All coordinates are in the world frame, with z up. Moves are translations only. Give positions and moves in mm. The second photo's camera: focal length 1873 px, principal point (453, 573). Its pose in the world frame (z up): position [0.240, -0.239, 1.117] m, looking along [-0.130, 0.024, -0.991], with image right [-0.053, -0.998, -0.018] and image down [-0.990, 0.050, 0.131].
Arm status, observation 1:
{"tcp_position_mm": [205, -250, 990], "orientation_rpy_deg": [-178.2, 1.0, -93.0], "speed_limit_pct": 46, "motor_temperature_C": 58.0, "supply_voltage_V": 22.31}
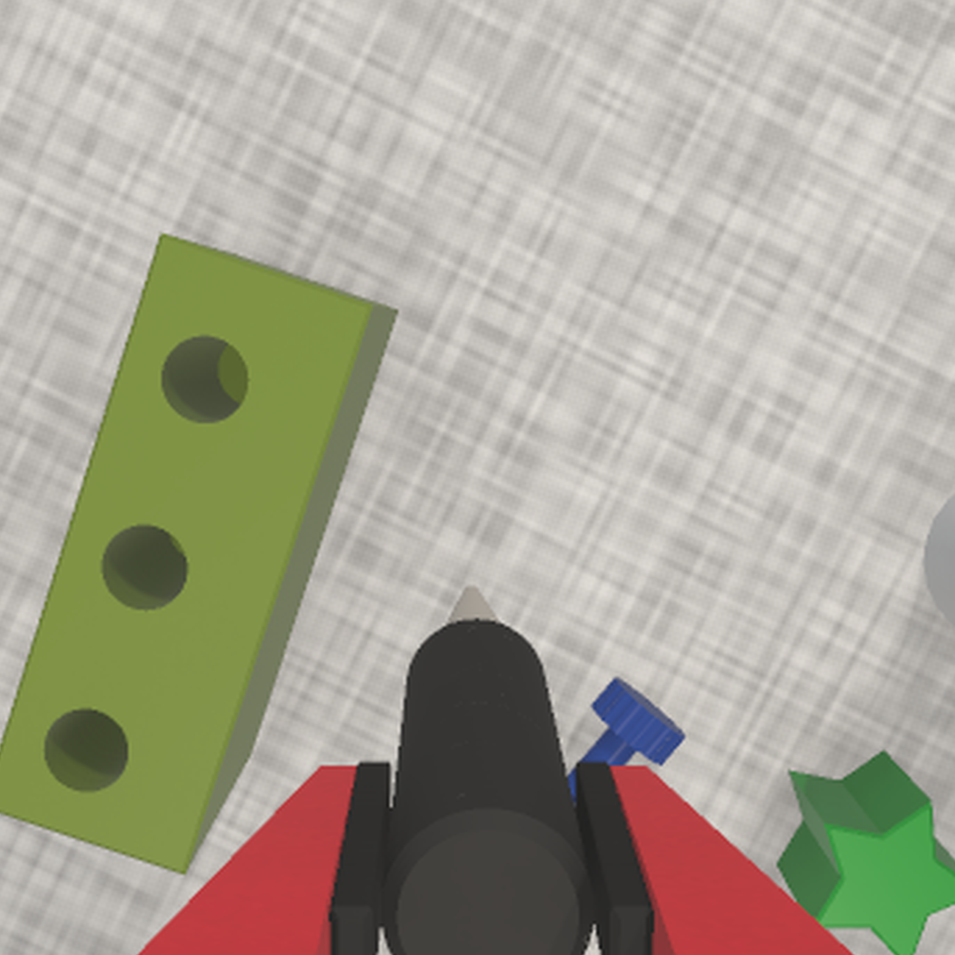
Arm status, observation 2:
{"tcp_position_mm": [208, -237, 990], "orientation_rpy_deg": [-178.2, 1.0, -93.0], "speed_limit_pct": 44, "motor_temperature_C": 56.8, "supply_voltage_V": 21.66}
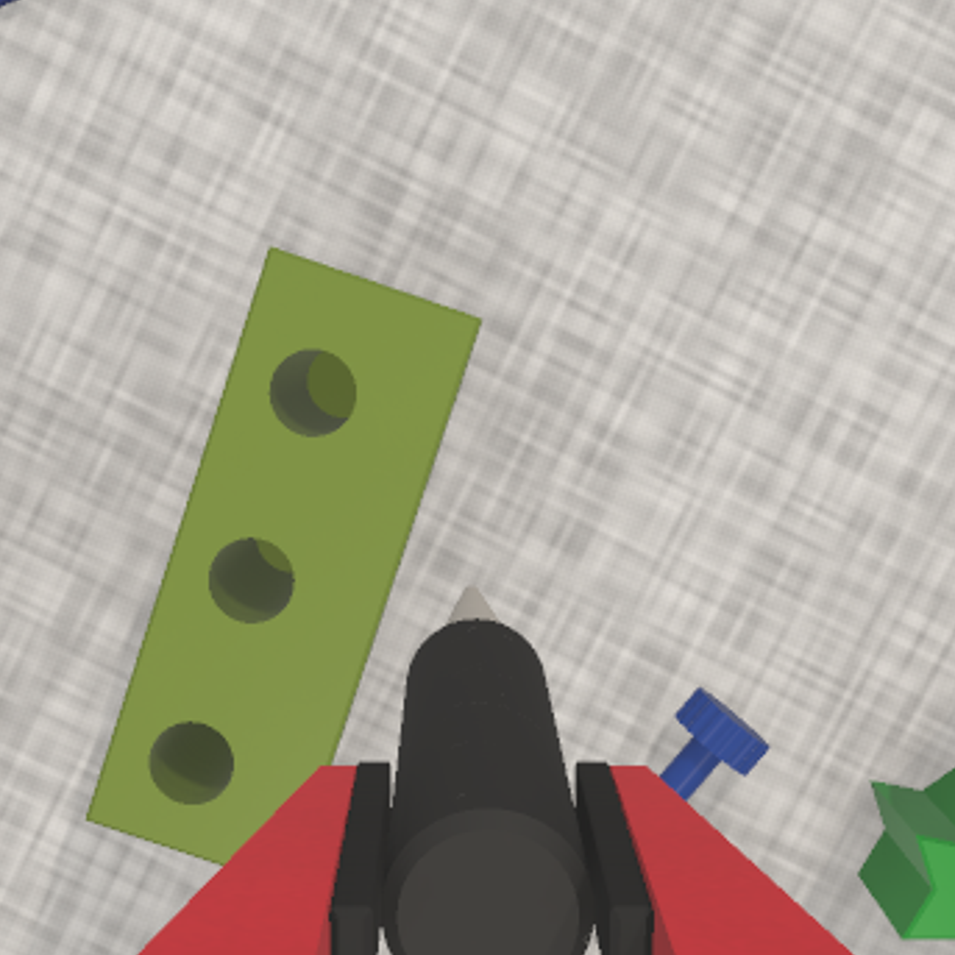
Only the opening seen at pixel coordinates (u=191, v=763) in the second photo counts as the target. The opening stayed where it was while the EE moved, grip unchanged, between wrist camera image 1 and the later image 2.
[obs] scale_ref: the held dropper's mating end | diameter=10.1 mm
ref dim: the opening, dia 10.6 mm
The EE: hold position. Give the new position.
[208, -237, 990]

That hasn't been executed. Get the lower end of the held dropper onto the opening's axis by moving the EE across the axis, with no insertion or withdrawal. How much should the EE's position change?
[-21, 36, 0]

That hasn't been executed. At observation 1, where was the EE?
[205, -250, 990]
